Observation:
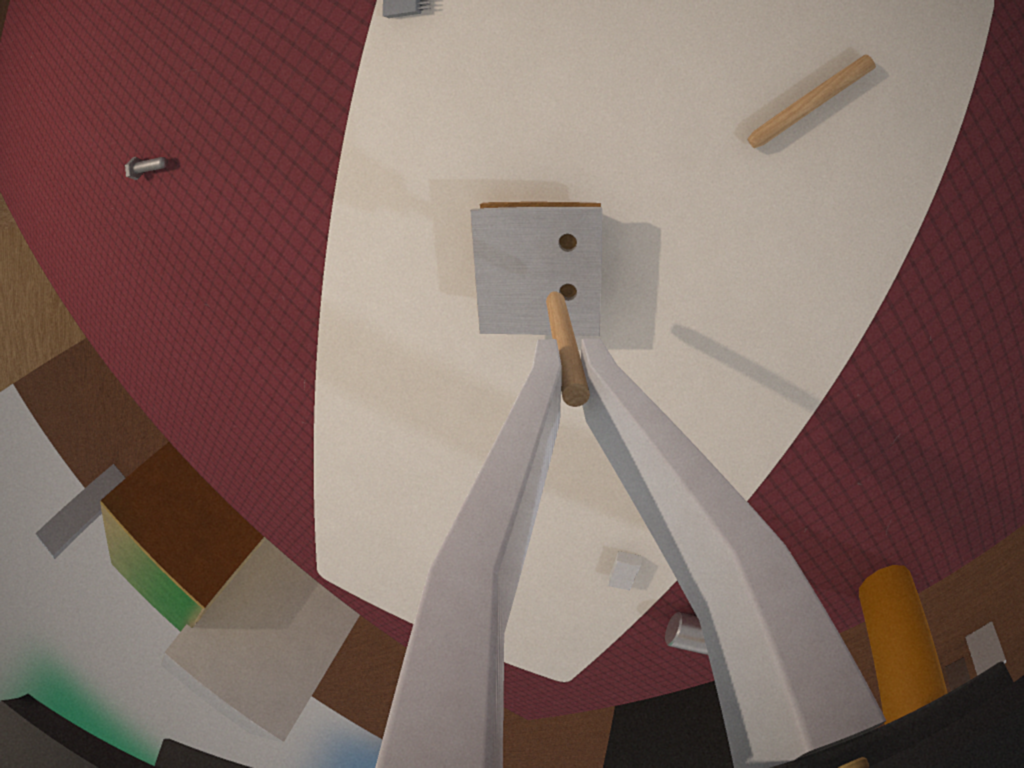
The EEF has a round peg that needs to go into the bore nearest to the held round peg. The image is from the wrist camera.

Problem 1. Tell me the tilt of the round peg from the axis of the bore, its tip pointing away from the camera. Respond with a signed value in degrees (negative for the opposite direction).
0
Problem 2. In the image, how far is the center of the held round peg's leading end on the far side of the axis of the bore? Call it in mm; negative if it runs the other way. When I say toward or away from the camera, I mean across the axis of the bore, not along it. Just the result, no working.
-2.4
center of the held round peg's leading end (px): (554, 297)
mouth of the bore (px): (568, 292)
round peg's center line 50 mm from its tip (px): (567, 353)
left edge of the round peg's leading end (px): (548, 296)
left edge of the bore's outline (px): (559, 290)
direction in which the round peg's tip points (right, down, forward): [0.00, -0.51, 0.86]
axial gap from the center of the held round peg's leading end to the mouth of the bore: 16.9 mm
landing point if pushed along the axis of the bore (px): (557, 284)
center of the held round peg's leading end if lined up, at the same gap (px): (566, 305)
